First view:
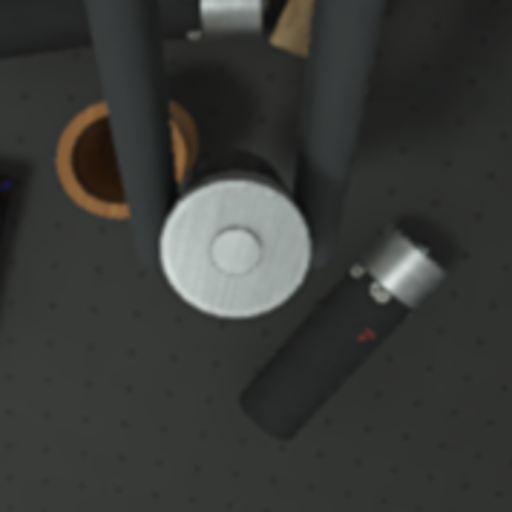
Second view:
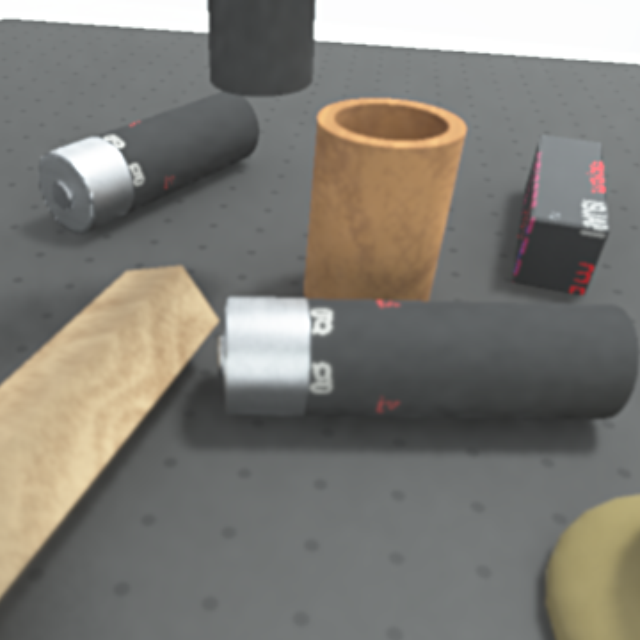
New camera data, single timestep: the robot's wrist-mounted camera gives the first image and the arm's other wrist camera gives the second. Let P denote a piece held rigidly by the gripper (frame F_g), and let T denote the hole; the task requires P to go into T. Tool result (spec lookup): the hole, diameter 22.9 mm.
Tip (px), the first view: [235, 193]
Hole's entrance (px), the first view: [120, 159]
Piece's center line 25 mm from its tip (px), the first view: [235, 208]
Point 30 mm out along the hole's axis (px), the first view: [94, 176]
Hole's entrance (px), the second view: [391, 121]
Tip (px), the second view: [261, 81]
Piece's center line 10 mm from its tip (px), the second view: [261, 26]
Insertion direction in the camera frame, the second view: [-0.03, 0.76, 0.65]
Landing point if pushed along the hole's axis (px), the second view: [260, 103]
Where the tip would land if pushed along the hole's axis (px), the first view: [236, 190]

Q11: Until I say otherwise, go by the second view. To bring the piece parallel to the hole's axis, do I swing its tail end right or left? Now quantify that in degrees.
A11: 1.4 deg right

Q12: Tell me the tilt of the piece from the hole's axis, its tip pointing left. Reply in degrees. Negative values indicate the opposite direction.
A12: -1.4

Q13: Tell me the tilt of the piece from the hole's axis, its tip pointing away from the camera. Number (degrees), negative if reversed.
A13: 2.1

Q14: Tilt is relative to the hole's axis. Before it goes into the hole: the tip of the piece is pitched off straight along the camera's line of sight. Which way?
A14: Away from the lens

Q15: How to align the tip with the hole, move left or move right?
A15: Right

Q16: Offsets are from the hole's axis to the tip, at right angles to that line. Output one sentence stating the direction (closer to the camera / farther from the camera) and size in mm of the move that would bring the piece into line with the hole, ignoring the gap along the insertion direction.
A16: Move it 6.1 mm closer to the camera.

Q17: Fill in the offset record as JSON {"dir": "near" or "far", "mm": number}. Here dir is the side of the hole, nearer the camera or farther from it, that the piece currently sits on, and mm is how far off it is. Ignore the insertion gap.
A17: {"dir": "far", "mm": 6.1}
